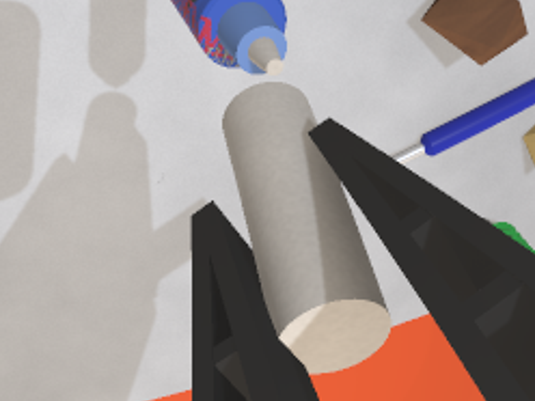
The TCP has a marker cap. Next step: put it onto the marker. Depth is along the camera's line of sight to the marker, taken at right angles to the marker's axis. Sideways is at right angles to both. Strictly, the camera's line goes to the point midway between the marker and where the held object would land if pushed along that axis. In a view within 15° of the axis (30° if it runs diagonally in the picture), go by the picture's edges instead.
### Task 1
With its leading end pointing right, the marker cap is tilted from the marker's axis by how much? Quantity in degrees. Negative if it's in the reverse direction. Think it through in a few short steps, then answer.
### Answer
Leading end at (266, 117)
30 mm back along its center line: (318, 282)
If it were straight, that would be at (356, 258)
The difference has a component of 45.8 px left
At about 9.21 px/mm, that's 45.8 / 9.21 = 5.0 mm
Its rear end leans asin(5.0 / 30) = 10° that way, so its leading end points right
Answer: 10

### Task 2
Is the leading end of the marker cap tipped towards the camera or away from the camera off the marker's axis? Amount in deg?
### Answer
1° towards

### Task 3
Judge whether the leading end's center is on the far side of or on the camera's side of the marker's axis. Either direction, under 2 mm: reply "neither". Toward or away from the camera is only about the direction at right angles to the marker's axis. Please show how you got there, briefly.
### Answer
Leading end at (266, 117), marker at (274, 67)
Gap along the axis ≈ 1.1 mm
Pushed straight on, it lands at (263, 113)
Its miss has a component of 30.9 px away from the camera
Scale that way ≈ 5.99 px/mm
Offset = 30.9 / 5.99 = 5.2 mm
Answer: far side
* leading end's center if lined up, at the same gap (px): (277, 71)
